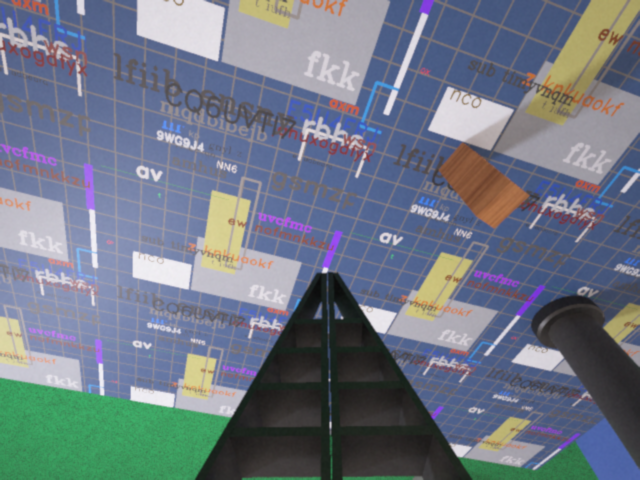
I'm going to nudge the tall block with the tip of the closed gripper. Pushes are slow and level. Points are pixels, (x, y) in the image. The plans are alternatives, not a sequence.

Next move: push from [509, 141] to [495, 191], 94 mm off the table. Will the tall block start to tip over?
Yes.

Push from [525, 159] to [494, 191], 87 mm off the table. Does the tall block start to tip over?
Yes.
